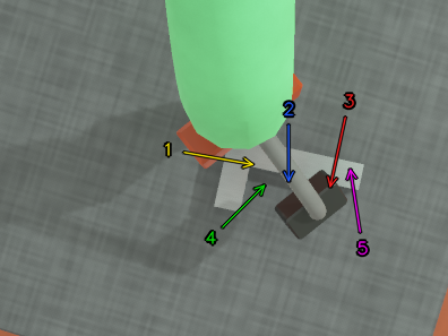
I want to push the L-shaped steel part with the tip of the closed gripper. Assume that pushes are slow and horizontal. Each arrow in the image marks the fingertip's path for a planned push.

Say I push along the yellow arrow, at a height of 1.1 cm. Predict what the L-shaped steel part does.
It slides along with almost no turn.

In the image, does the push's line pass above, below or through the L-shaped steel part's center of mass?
Through it

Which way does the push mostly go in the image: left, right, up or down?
right

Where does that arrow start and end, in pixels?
From [183, 152] to [252, 164]
